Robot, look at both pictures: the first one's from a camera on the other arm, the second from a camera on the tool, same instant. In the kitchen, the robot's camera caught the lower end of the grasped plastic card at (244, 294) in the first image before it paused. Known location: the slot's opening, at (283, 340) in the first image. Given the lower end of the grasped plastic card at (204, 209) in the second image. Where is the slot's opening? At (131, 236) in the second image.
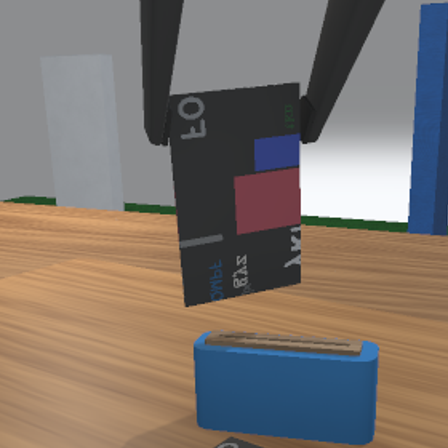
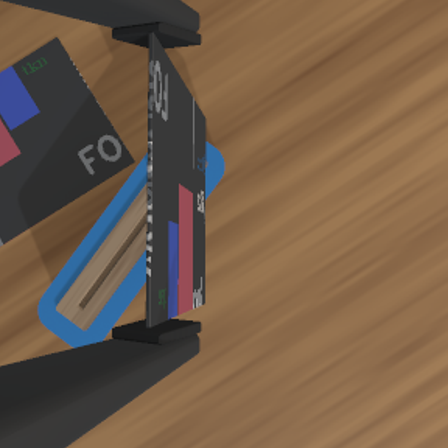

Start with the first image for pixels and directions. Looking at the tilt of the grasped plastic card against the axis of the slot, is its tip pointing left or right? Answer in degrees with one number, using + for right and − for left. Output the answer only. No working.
1
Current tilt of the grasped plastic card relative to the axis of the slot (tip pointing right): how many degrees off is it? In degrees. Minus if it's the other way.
1
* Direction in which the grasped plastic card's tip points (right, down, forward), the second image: [0.16, 0.10, 0.98]
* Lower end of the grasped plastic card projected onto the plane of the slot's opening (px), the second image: (203, 209)
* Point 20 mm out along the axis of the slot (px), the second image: (125, 238)
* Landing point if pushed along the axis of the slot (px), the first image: (245, 326)
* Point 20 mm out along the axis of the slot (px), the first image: (283, 294)
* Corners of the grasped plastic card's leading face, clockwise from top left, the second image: (202, 123), (205, 122), (205, 298), (202, 298)
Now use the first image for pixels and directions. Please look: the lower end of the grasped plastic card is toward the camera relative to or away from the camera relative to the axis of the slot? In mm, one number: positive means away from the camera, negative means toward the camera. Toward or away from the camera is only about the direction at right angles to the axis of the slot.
17.4
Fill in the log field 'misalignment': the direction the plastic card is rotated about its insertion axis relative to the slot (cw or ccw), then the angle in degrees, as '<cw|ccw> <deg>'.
ccw 36
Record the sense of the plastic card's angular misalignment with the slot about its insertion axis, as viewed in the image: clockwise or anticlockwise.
anticlockwise
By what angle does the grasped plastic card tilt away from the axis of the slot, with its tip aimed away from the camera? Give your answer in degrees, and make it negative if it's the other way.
8
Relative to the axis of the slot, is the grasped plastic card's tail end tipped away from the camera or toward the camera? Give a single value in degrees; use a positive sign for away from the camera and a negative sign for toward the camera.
-8
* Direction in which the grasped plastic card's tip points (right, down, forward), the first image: [0.03, 0.89, 0.46]
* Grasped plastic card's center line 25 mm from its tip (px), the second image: (192, 203)
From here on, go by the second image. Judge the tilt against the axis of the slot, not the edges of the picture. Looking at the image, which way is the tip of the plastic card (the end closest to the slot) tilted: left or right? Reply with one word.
right
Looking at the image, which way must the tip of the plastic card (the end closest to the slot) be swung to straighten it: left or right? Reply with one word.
left
